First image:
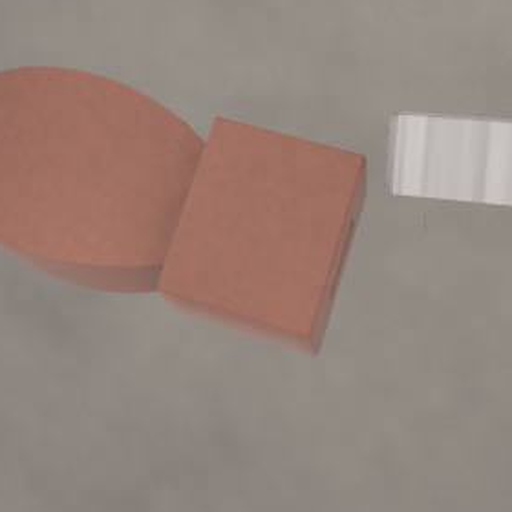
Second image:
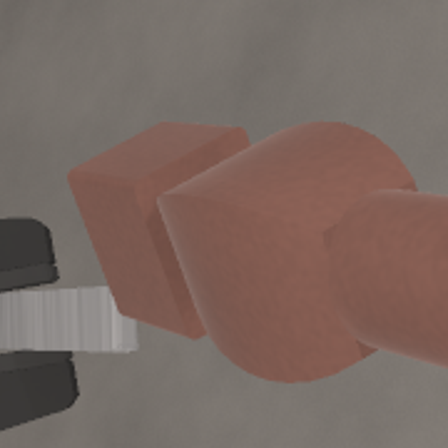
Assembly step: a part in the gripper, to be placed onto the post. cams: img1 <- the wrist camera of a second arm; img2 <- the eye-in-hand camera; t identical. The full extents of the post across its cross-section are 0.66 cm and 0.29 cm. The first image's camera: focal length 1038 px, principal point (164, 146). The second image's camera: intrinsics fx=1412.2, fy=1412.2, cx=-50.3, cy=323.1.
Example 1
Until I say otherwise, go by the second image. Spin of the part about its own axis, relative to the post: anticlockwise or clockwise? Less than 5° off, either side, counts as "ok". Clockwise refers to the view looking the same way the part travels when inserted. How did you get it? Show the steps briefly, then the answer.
Across its leading end, its midline runs from (115, 144) to (170, 290)
Matched to the post, that would run from (148, 136) to (138, 299)
So it's rolled about 27° anticlockwise
Answer: anticlockwise

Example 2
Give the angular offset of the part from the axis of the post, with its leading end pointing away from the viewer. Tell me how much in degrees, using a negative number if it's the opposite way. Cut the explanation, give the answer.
1

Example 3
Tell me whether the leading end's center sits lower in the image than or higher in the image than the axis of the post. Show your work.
Leading end at (143, 219), post at (128, 318)
Gap along the axis ≈ 3.3 mm
Pushed straight on, it lands at (126, 221)
Its miss has a component of 96.7 px toward the top of the picture
Scale that way ≈ 10.1 px/mm
Offset = 96.7 / 10.1 = 9.6 mm
Answer: higher
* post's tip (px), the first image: (388, 151)
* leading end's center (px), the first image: (341, 260)
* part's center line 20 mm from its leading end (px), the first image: (125, 196)
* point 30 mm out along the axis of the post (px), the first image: (55, 123)
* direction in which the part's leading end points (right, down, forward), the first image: [0.93, 0.26, -0.27]
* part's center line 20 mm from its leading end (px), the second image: (262, 243)
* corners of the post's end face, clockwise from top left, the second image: (116, 287), (137, 287), (139, 348), (118, 349)
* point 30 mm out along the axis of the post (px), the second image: (317, 314)
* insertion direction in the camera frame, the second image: [-0.39, 0.01, 0.92]
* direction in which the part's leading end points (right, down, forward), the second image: [-0.37, -0.17, 0.91]
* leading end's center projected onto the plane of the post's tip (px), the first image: (380, 264)
